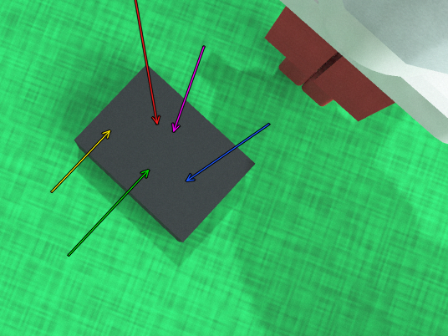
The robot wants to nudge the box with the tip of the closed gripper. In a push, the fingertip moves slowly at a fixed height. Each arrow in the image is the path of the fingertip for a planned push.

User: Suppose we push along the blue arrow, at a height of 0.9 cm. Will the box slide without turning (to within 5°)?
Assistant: No.

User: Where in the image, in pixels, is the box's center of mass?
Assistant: (163, 155)

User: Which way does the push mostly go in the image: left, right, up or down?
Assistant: left

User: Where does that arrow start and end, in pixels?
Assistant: From (269, 124) to (186, 180)
